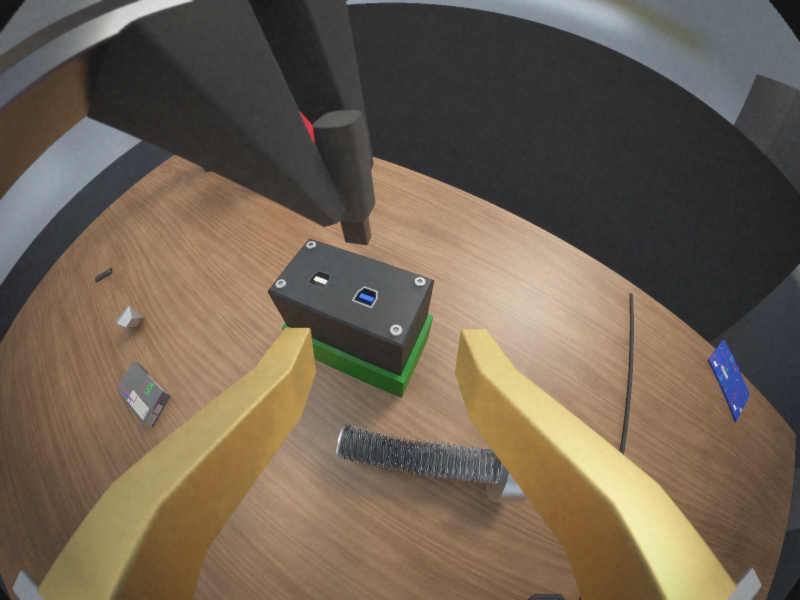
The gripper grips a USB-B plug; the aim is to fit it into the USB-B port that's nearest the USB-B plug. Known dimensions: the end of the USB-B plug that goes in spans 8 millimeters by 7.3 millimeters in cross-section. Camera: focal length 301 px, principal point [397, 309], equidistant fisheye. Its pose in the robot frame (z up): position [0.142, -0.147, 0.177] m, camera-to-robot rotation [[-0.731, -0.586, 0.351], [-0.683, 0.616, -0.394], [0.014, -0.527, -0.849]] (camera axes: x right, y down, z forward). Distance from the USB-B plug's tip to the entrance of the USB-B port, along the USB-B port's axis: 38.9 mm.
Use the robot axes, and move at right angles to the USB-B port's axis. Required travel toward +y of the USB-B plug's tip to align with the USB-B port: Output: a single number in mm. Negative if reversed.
-1
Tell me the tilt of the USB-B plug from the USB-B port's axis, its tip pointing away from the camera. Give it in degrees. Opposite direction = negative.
-2
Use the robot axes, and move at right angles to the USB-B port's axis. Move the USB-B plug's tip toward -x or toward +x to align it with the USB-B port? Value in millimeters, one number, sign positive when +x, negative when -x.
2
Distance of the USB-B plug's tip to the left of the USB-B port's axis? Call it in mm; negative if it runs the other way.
0
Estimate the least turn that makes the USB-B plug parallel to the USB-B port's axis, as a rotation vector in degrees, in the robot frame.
[2, -4, 0]
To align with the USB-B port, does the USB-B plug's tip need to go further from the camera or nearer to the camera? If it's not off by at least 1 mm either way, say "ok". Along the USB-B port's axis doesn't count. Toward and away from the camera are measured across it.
Further
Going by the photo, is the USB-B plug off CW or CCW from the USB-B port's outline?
It's off 8° CCW.
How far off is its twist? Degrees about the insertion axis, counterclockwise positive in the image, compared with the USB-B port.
+8
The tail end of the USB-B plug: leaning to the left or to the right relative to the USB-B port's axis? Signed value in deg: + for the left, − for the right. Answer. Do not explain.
4
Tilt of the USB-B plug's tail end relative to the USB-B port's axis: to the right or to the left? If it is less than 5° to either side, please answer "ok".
ok
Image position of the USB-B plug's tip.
[359, 237]
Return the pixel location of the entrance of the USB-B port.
[366, 296]
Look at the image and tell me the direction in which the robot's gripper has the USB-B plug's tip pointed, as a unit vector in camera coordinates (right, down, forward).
[0.06, 0.55, 0.84]
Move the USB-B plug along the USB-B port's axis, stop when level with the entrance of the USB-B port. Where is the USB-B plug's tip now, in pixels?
[367, 300]
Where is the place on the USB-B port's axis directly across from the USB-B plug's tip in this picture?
[358, 233]
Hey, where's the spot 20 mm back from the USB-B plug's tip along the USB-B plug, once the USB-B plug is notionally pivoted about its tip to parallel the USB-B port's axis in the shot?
[355, 189]
